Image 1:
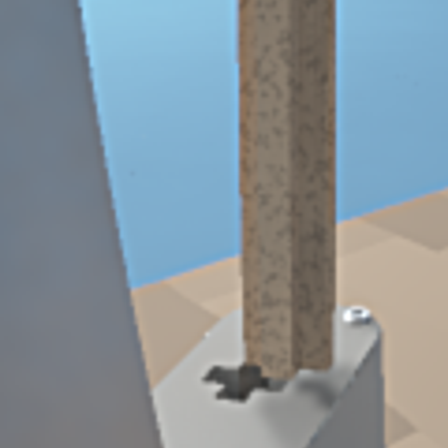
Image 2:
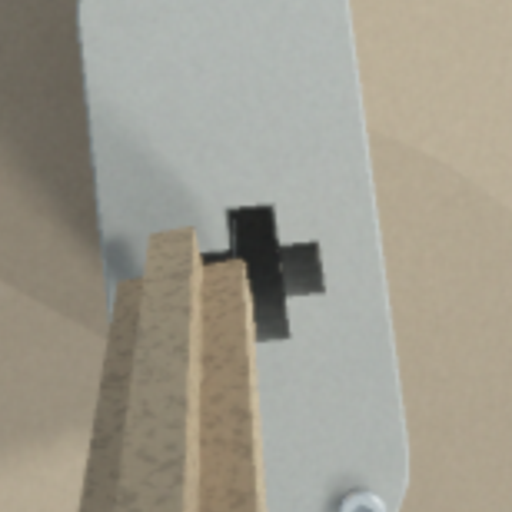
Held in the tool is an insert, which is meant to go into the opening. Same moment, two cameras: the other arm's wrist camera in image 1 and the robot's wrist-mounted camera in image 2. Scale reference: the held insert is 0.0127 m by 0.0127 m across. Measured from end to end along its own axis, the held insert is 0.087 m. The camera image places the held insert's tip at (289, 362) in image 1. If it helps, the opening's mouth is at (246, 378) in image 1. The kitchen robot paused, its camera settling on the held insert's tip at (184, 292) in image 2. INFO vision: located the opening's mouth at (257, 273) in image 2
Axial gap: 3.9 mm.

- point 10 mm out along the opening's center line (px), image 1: (240, 320)
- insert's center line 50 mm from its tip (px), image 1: (287, 20)
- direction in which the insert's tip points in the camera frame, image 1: [-0.01, 0.96, 0.29]
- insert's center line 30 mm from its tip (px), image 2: (176, 458)
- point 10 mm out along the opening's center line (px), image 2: (260, 303)
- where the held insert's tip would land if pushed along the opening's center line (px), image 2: (185, 281)
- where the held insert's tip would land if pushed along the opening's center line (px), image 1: (291, 384)
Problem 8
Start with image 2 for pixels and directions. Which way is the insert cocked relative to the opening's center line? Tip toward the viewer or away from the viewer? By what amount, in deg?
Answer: toward, 7°
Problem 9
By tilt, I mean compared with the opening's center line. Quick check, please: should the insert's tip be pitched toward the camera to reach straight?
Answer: No
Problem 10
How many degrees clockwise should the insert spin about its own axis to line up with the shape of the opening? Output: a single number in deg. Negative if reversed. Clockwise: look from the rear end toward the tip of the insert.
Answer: 5
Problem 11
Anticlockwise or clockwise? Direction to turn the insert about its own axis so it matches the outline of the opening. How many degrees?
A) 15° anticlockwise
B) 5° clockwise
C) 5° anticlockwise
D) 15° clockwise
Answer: B
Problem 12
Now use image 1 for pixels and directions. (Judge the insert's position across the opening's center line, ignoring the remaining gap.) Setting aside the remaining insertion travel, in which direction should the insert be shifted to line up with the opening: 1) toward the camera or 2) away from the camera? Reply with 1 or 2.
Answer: 2
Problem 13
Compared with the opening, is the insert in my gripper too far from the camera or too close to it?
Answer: It's too close to the camera.
